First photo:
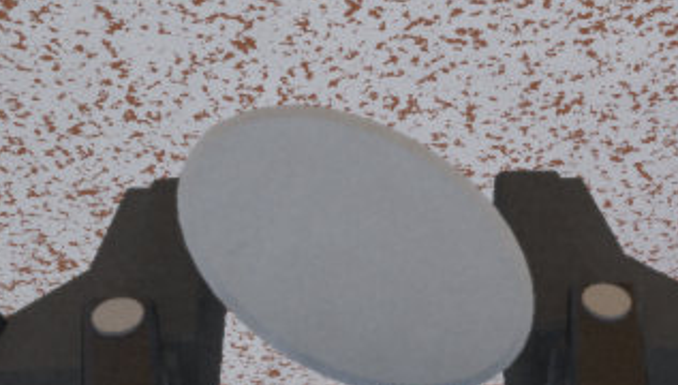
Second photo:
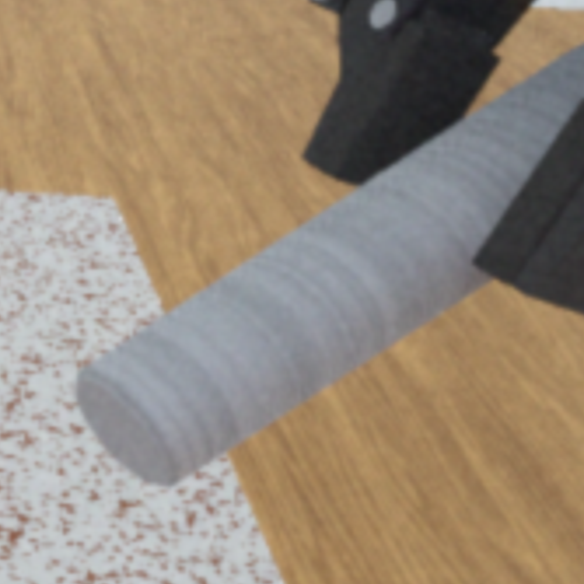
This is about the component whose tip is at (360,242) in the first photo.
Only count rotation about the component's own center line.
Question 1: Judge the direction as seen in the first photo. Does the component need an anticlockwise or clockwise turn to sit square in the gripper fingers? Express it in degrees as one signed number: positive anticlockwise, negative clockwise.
31.8

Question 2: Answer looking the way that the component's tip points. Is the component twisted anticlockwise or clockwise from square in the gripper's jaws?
clockwise

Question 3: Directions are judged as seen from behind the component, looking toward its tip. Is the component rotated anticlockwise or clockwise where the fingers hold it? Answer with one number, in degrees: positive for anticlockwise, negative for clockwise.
-31.8

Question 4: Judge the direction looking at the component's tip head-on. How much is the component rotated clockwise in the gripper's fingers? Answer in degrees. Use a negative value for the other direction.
-31.8
